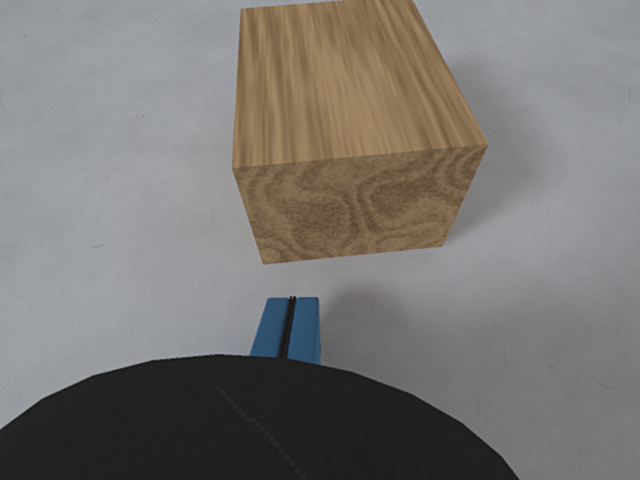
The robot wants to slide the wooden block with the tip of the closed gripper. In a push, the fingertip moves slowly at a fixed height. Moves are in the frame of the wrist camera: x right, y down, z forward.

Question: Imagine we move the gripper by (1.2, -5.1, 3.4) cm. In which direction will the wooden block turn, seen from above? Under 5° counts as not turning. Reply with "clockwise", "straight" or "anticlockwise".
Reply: straight

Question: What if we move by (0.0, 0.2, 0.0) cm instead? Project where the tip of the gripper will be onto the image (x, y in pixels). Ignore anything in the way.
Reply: (295, 332)

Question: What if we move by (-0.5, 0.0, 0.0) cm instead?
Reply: (276, 323)
